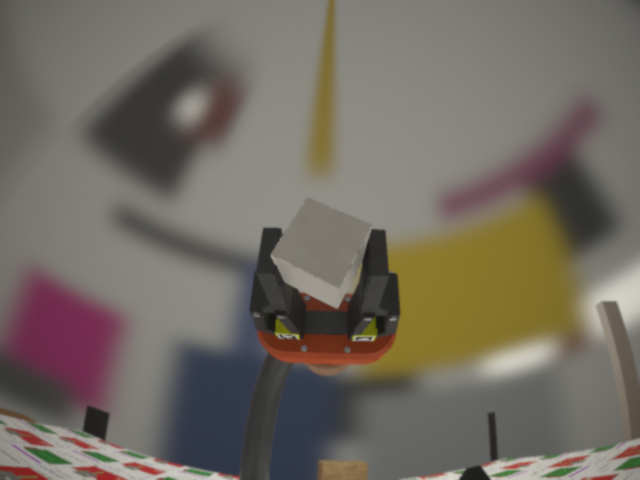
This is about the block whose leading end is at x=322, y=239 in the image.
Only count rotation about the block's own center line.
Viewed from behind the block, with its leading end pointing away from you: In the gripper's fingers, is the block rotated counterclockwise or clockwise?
Counterclockwise

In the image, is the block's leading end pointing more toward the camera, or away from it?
Toward
